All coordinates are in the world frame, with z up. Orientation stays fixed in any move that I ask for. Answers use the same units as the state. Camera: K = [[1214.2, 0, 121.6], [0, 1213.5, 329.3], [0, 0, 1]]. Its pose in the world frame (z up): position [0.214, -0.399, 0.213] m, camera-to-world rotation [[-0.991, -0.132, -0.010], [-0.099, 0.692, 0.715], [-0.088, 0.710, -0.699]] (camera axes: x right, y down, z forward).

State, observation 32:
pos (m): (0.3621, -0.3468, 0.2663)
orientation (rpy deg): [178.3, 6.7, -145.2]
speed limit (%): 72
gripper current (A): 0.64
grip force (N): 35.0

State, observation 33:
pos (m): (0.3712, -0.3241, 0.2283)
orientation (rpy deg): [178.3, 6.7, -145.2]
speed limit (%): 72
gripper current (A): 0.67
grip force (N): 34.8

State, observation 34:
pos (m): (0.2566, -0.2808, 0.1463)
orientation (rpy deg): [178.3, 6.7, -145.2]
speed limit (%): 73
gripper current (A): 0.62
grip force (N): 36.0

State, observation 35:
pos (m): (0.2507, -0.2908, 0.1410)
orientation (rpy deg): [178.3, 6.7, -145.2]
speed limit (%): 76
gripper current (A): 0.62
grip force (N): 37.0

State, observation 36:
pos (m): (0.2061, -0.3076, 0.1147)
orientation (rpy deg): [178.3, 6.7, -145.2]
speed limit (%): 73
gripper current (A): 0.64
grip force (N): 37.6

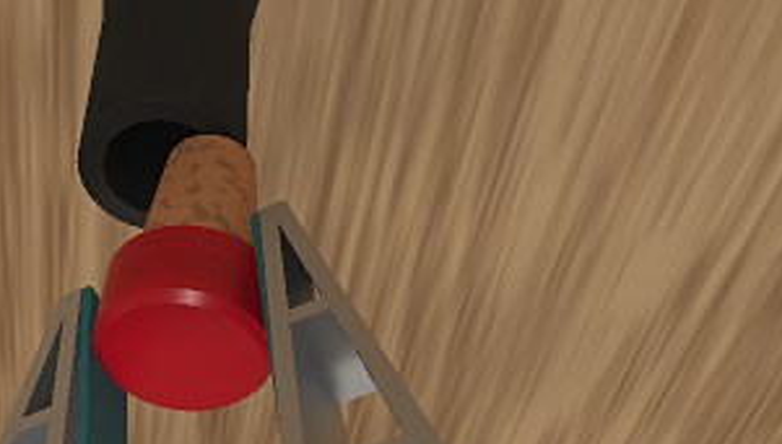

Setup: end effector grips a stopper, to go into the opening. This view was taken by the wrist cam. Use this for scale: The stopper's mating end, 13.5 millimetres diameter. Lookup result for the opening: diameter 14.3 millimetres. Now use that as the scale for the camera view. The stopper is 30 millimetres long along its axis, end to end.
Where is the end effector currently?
(0.2061, -0.3076, 0.1147)

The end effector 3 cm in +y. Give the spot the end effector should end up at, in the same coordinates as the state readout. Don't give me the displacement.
(0.2061, -0.2776, 0.1147)
